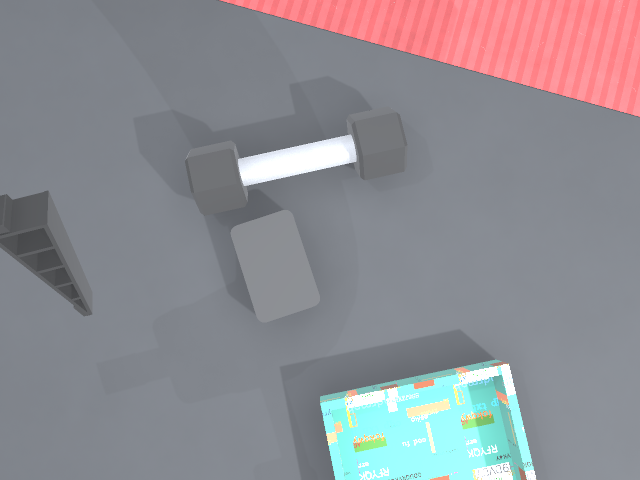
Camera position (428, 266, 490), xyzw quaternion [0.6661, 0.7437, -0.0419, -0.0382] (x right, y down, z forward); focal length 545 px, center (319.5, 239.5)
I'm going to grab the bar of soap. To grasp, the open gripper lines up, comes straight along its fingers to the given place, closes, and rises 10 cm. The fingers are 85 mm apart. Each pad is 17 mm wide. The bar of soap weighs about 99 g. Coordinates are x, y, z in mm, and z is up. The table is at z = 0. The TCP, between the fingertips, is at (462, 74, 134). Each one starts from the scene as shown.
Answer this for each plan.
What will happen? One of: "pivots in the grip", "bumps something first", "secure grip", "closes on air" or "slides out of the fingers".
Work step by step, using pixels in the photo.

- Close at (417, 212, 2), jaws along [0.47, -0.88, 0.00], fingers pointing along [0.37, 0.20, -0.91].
Open fingertips: (216, 301) and (305, 266)
Their height above the table: 2 mm
Way in: a finger hits the bar of soap at (300, 241).
Answer: bumps something first

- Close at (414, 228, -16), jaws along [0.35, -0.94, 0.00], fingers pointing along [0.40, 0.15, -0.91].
Open fingertips: (235, 294) and (325, 272)
Their height above the table: -16 mm
Way in: a finger hits the table at (325, 252).
Answer: bumps something first

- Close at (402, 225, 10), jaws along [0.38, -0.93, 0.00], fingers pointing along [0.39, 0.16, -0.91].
Open fingertips: (230, 281) and (323, 254)
Their height above the table: 10 mm
Way in: clear.
The fingers overlap it by 21 mm from their tips.
Width at the pads: 56 mm
Once gripped, the pads press on it head-on.
Weight: about 99 g
Center of mass: (276, 266)
The pads can hold that.
Answer: secure grip

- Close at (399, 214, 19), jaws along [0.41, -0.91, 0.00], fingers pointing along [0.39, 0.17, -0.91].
Open fingertips: (216, 277) and (310, 246)
Their height above the table: 19 mm
Way in: clear.
The fingers overlap it by 11 mm from their tips.
Width at the pads: 55 mm
Once gripped, the pads press on it head-on.
Weight: about 99 g
Center of mass: (276, 266)
The pads can hold that.
Answer: secure grip

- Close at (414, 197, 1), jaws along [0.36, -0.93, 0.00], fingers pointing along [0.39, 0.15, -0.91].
Open fingertips: (199, 290) and (291, 266)
Their height above the table: 1 mm
Way in: a finger hits the bar of soap at (289, 239).
Answer: bumps something first
